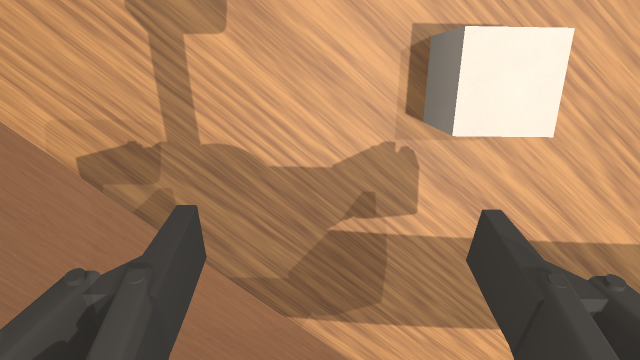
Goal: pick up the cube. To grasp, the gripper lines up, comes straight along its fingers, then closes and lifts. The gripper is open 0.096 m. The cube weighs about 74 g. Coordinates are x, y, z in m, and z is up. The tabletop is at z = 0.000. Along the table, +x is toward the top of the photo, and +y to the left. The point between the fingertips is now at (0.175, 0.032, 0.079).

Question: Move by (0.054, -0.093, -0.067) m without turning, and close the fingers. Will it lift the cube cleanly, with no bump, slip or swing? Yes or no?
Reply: Yes

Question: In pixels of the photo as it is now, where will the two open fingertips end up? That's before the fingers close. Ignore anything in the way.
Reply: (423, 71) and (616, 76)
